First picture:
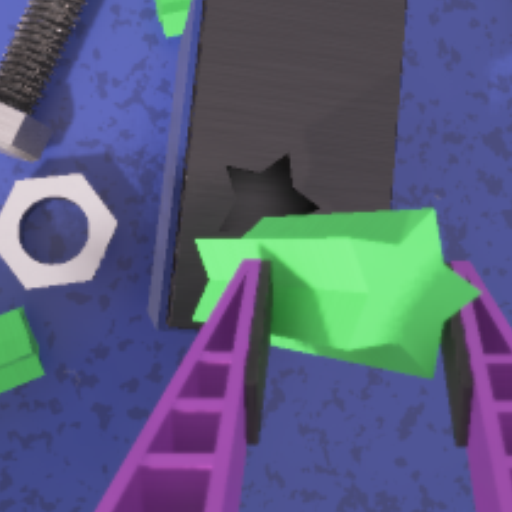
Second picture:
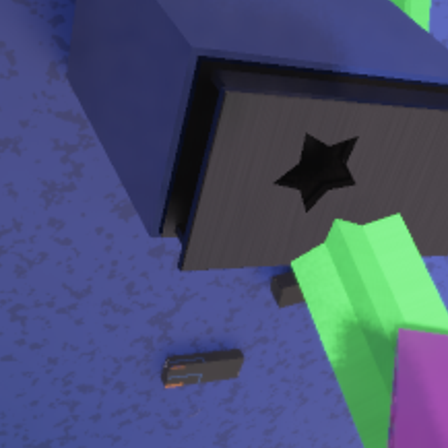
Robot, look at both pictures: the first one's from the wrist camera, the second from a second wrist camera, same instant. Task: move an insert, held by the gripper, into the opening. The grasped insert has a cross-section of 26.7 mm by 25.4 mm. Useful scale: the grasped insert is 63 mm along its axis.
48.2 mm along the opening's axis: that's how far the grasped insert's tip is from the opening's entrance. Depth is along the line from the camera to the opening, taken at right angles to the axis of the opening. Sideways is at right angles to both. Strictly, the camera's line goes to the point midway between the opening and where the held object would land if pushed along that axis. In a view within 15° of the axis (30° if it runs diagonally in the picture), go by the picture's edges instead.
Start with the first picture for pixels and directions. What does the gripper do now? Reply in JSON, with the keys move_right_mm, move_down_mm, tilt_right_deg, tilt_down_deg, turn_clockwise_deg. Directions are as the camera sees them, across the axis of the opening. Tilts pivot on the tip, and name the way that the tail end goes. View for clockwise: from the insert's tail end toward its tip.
{"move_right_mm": 12.0, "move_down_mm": -19.7, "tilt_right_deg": -17, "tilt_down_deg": -1, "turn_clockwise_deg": 4}
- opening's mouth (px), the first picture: (266, 202)
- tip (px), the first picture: (243, 279)
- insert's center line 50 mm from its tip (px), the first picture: (366, 289)
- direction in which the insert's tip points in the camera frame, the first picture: [-0.51, 0.11, 0.85]
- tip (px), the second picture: (349, 246)
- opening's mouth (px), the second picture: (320, 170)
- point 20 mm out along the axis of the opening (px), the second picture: (353, 210)
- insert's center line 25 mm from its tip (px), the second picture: (390, 340)
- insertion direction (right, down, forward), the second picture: [-0.51, -0.62, 0.59]
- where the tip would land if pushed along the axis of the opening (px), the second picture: (265, 136)
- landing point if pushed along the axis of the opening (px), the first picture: (220, 276)
